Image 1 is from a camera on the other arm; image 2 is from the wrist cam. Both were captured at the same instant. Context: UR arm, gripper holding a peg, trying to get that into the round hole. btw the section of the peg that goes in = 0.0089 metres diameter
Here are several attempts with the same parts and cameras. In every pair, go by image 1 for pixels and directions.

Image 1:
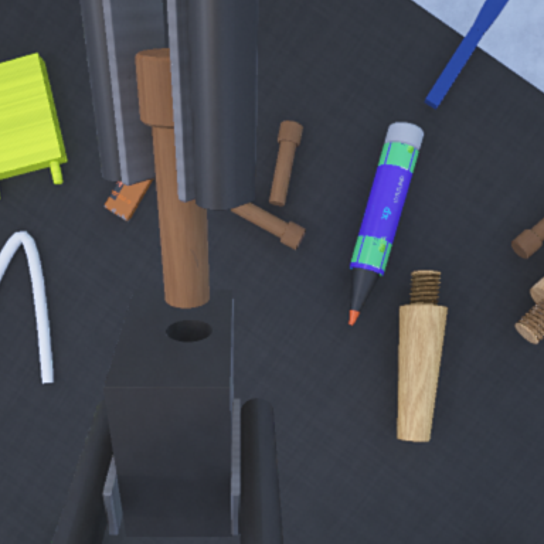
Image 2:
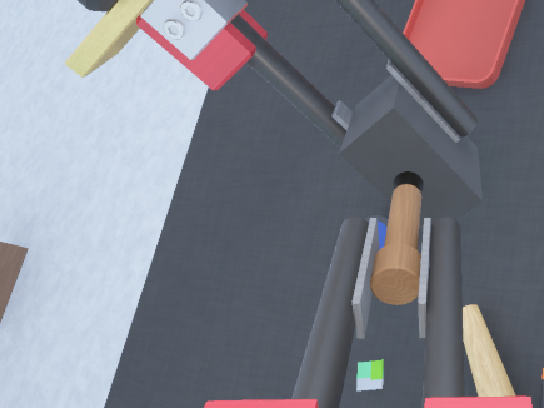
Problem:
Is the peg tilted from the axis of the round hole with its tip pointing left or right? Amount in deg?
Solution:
0°
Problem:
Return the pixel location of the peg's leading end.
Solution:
(187, 298)
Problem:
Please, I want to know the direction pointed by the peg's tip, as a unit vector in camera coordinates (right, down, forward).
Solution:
[0.00, 0.80, 0.60]
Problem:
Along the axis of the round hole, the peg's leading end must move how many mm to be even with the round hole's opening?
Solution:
7.3 mm

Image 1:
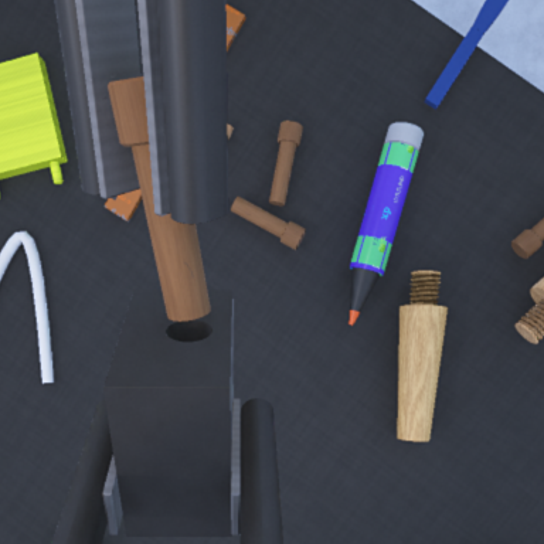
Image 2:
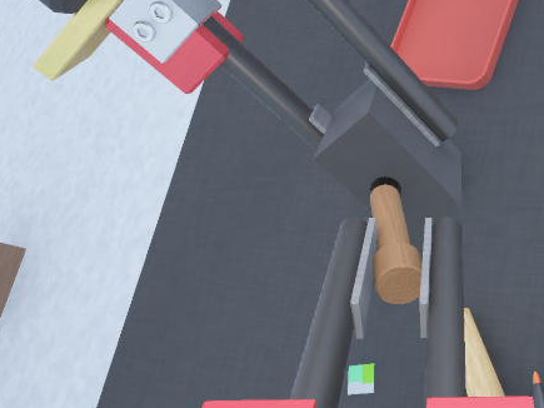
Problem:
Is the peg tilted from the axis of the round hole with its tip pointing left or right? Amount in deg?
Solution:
right, 8°
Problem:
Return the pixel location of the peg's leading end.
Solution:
(189, 312)
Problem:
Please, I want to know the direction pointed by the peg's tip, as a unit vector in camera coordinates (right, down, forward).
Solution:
[0.14, 0.86, 0.49]
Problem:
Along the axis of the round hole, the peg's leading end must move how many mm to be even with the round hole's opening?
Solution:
3.9 mm
